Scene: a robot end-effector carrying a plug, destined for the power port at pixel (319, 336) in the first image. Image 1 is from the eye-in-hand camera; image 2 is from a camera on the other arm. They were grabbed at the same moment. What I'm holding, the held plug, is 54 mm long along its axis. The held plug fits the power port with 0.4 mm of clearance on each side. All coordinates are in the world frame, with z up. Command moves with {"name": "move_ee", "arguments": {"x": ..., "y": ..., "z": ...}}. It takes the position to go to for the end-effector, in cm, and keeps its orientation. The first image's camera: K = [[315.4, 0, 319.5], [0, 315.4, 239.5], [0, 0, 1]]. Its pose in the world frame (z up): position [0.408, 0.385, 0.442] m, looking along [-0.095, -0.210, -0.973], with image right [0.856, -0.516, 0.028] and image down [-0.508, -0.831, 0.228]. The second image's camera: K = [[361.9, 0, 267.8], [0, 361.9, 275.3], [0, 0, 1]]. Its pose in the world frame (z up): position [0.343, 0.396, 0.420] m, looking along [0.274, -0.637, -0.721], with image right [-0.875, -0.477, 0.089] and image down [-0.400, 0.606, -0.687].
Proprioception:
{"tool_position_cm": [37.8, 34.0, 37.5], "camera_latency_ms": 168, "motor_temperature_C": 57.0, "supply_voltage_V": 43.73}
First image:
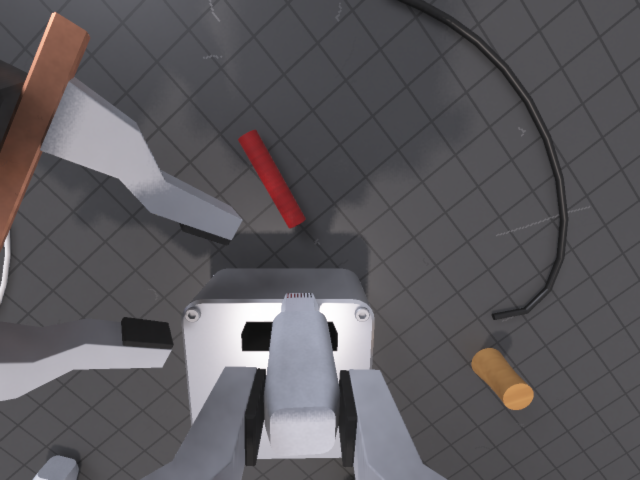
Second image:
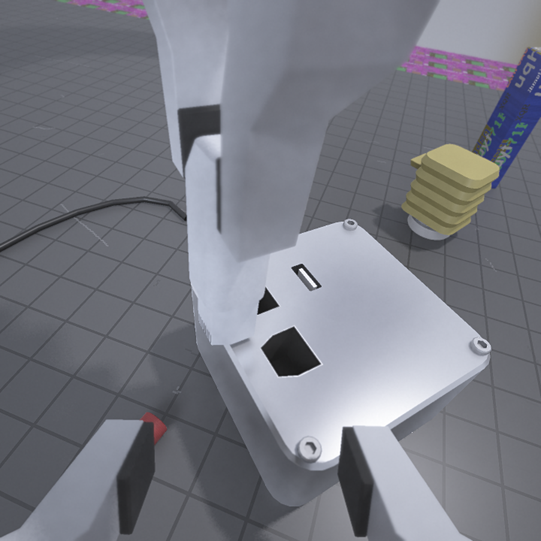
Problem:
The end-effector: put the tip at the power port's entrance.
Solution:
{"name": "move_ee", "arguments": {"x": 37.8, "y": 32.5, "z": 37.3}}
